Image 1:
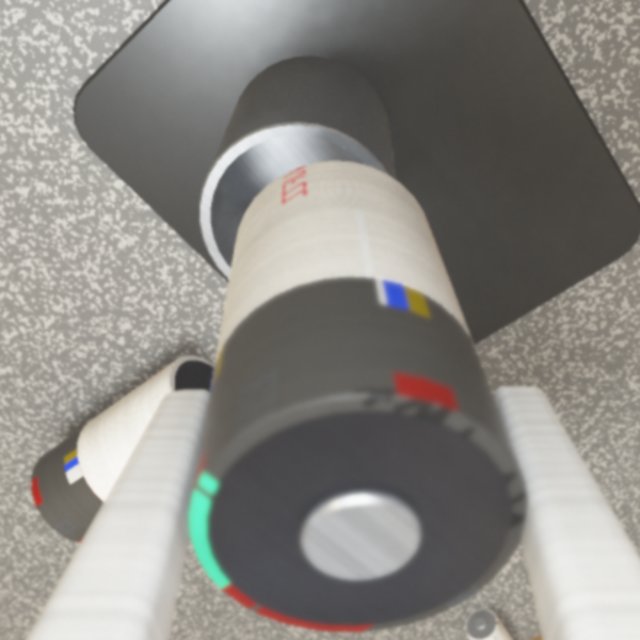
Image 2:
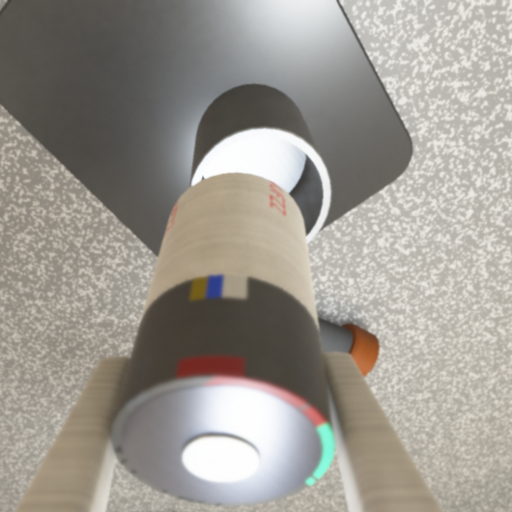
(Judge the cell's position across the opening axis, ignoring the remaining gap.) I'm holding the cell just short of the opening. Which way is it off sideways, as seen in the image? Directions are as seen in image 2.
Left.

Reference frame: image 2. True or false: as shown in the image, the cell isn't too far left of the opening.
False

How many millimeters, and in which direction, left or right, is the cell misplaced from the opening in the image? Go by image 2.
7 mm, left

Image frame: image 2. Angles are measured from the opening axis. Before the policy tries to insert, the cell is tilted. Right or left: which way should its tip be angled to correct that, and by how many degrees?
Left, 4 degrees

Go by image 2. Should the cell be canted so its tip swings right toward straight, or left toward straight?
Left

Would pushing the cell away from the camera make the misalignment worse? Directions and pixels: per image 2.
Yes

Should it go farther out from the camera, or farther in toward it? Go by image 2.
Farther in toward the camera, 1 mm.

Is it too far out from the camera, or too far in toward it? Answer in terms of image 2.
Too far out from the camera, 1 mm.

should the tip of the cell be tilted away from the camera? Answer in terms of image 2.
yes
